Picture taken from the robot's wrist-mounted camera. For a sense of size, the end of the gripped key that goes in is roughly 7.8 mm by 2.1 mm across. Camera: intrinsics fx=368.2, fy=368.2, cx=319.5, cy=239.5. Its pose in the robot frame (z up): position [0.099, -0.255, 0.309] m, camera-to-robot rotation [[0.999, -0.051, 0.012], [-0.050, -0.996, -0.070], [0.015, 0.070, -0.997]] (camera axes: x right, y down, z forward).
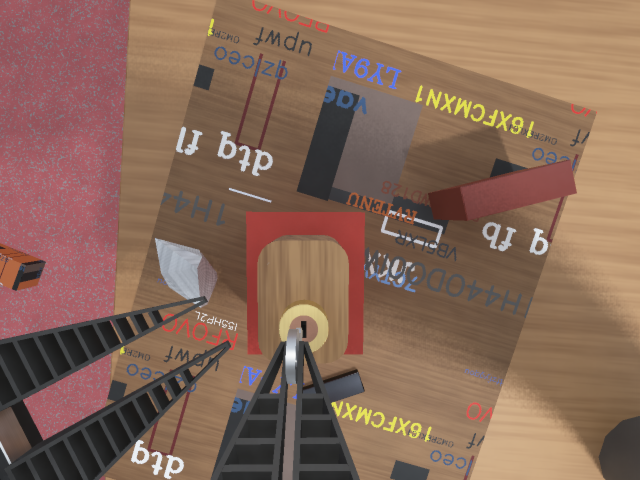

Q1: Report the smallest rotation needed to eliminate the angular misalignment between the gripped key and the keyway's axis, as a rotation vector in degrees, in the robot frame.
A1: [3, 2, 0]
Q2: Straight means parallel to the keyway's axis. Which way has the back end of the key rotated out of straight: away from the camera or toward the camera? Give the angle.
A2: Toward the camera, 2.5°
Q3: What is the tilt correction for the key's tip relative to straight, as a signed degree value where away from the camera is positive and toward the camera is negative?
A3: -2.5°
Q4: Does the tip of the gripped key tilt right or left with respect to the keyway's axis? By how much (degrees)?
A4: right, 2.6°
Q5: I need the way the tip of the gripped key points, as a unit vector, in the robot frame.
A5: [0.04, -0.05, -1.00]
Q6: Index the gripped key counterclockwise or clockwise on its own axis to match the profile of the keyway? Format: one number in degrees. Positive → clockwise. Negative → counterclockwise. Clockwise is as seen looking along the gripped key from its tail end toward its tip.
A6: 0.1
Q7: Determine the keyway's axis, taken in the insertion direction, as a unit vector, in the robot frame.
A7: [0.00, 0.00, -1.00]
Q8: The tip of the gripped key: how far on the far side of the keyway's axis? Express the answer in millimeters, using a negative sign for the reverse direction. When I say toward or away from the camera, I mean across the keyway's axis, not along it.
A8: -3.9
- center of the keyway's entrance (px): (303, 329)
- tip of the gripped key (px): (299, 332)
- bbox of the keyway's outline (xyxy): [301, 321, 306, 337]
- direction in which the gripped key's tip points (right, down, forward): [0.03, -0.02, 1.00]
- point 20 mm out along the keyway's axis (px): (302, 344)
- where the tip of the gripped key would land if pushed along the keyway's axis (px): (301, 321)
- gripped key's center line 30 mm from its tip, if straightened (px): (296, 360)
